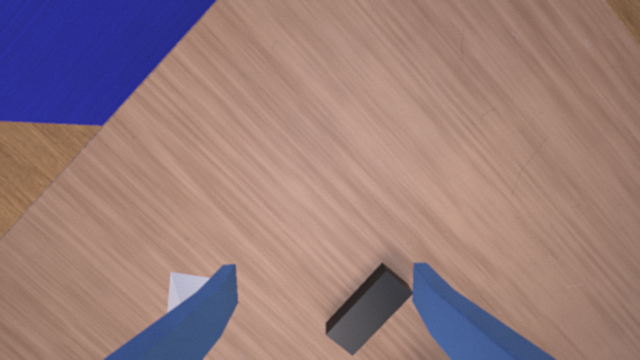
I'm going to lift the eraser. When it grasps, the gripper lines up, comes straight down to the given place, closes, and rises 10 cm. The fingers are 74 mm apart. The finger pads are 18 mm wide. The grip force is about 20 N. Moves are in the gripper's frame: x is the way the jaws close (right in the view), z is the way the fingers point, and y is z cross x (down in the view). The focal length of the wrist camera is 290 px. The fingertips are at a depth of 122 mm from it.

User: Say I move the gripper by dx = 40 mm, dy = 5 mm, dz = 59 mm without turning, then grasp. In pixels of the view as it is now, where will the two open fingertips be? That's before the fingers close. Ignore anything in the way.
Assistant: (328, 243) and (447, 242)

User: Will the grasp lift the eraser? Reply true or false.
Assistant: false

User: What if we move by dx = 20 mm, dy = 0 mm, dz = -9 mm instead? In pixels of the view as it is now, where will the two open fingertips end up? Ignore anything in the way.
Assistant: (281, 295) and (471, 293)

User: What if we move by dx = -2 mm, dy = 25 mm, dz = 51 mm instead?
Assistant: (261, 279) and (382, 278)
